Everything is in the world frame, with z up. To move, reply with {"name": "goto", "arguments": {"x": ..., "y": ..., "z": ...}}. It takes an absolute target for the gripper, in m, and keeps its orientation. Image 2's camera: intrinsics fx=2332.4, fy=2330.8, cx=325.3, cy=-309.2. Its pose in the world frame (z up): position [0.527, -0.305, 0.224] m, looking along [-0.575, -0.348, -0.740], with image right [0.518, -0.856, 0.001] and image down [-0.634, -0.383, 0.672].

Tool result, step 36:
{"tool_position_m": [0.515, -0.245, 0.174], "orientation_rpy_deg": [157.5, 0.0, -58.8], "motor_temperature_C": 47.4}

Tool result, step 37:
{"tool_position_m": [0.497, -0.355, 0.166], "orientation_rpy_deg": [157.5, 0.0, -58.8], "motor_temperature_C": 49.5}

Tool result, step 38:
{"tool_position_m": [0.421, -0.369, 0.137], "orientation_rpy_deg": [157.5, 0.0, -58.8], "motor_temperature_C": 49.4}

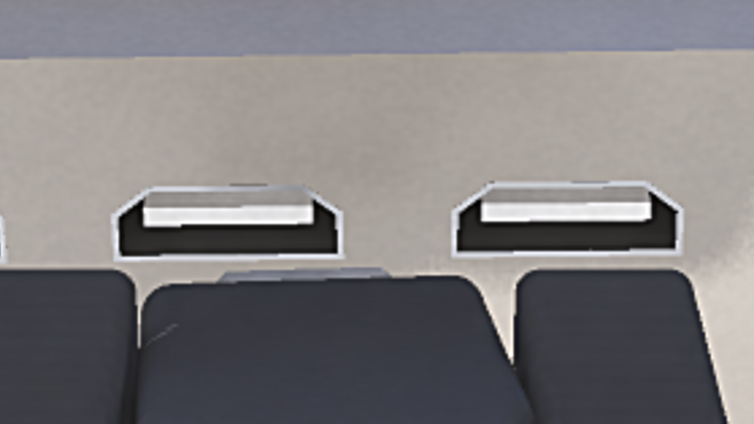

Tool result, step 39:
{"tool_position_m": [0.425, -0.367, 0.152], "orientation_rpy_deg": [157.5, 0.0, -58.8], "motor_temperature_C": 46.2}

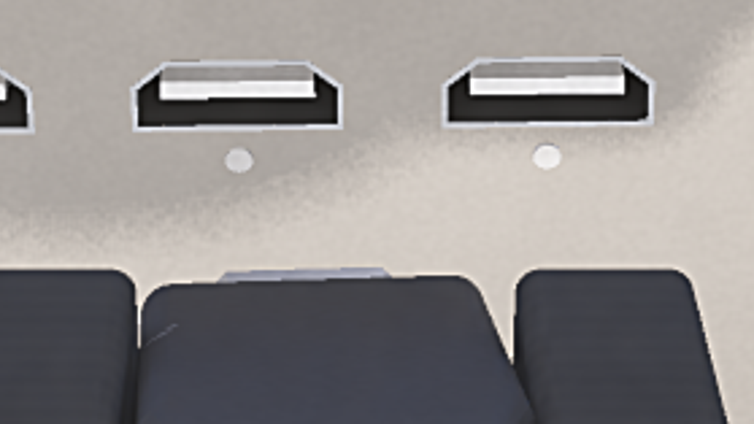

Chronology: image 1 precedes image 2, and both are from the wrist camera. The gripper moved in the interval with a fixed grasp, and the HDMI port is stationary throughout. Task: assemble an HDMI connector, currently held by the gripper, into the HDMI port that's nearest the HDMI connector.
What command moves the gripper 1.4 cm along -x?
{"name": "goto", "arguments": {"x": 0.411, "y": -0.367, "z": 0.152}}

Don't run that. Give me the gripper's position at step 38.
[0.421, -0.369, 0.137]
